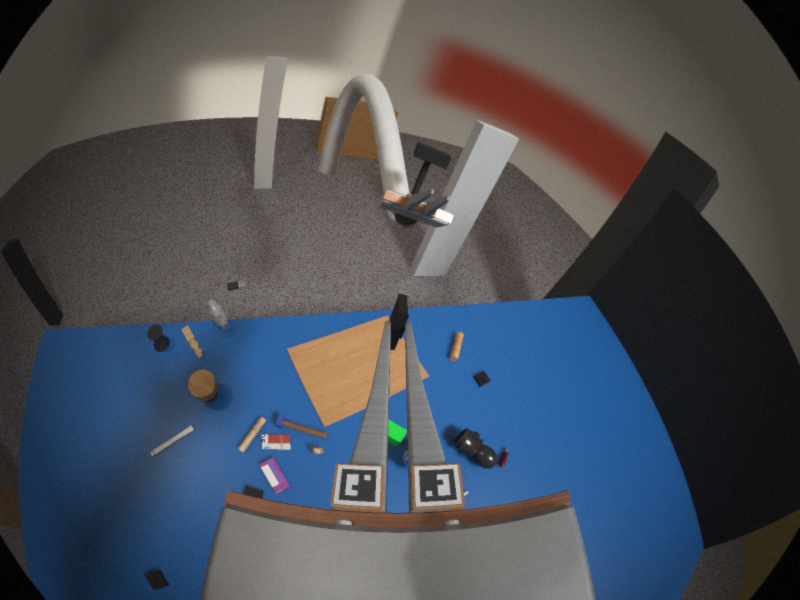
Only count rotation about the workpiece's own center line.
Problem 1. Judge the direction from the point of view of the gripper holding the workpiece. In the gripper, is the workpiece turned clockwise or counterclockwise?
Clockwise
